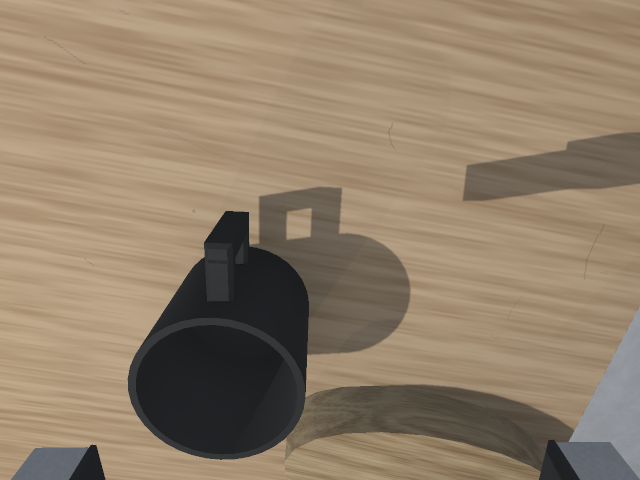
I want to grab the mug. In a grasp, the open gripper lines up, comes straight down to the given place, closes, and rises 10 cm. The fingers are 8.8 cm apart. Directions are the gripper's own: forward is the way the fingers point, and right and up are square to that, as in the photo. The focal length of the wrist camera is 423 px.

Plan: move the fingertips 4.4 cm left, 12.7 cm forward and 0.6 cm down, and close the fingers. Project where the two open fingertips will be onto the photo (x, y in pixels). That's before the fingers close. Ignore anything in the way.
(139, 255) and (319, 254)

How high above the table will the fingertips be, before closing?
3.9 cm

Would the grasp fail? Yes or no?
No
